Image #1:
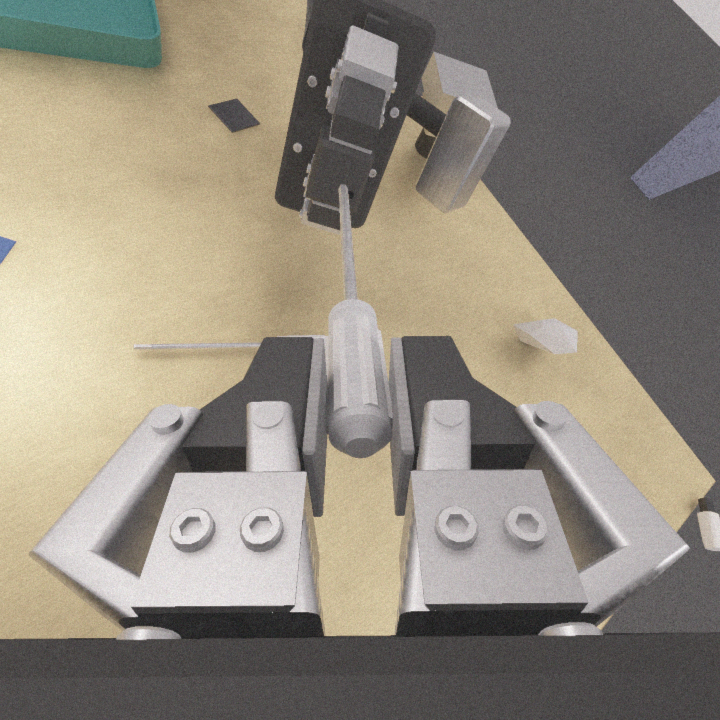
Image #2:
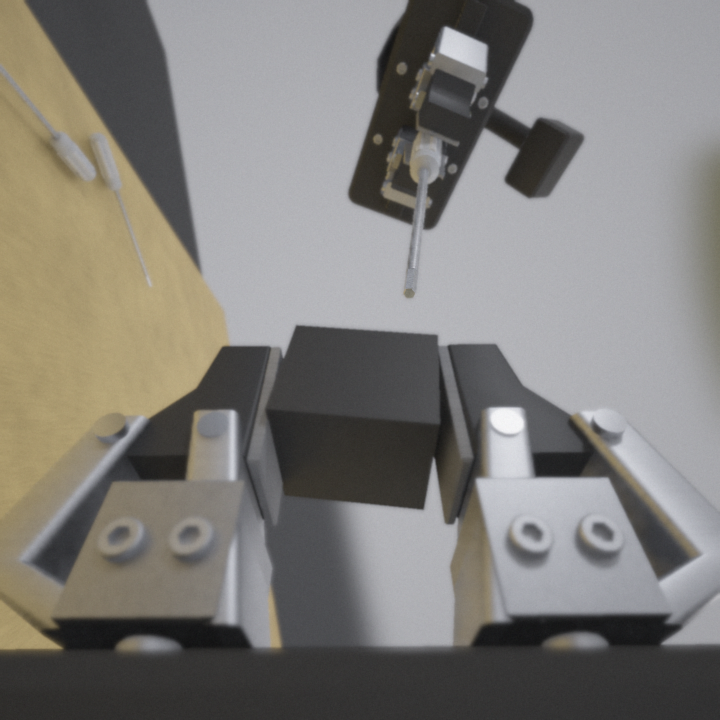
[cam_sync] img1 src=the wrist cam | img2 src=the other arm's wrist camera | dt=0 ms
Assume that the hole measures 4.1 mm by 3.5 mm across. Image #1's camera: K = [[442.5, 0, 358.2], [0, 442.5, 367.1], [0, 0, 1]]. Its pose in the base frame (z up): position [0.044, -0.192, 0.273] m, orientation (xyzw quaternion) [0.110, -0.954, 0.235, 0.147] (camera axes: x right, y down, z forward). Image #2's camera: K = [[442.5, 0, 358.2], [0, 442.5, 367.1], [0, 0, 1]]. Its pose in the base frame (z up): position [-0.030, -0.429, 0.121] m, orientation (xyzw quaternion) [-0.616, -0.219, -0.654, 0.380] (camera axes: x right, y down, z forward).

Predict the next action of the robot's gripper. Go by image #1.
Twist the held object 19° clockwise, as seen from its back end. Move the held object 3 mm to the right and 15 mm further from the camera. Then push it straight in.
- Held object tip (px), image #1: (343, 188)
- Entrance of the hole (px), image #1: (350, 194)
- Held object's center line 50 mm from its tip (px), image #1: (347, 247)
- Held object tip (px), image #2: (409, 294)
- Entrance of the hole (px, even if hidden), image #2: (341, 343)
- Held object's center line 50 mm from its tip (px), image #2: (419, 210)
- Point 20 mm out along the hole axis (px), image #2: (354, 288)
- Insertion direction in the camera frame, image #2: [-0.12, 0.67, -0.73]
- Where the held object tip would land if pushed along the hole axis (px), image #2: (404, 375)
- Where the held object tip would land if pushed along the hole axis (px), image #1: (343, 161)
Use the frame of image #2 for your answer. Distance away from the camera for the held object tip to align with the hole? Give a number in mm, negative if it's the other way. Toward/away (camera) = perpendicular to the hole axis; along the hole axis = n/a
-6
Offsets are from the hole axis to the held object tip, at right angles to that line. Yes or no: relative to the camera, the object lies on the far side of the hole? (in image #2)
Yes
